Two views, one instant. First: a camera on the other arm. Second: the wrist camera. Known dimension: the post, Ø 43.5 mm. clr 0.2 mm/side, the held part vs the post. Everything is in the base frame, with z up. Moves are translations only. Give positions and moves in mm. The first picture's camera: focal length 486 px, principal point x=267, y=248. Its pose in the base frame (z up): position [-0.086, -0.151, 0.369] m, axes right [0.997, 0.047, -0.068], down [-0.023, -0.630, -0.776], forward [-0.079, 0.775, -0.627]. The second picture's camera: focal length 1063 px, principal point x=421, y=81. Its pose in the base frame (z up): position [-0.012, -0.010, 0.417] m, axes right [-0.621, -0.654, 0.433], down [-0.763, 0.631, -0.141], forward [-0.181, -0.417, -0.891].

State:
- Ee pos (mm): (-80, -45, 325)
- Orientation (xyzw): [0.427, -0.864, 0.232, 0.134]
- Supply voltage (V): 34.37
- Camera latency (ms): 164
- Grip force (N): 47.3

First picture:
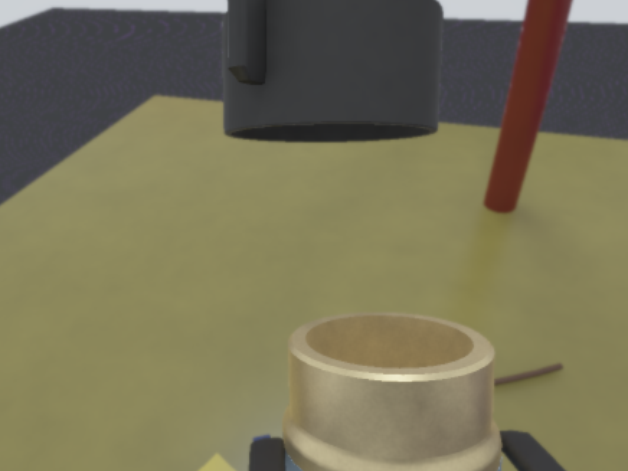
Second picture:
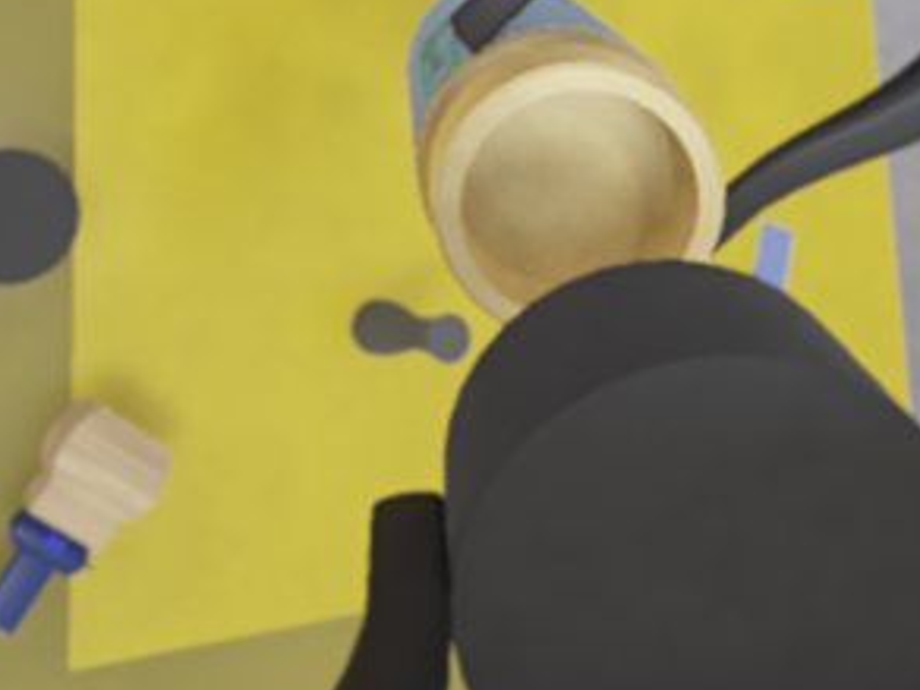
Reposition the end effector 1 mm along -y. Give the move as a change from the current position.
(0, -1, 0)

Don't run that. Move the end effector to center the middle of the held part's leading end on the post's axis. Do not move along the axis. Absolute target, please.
(-68, -52, 329)
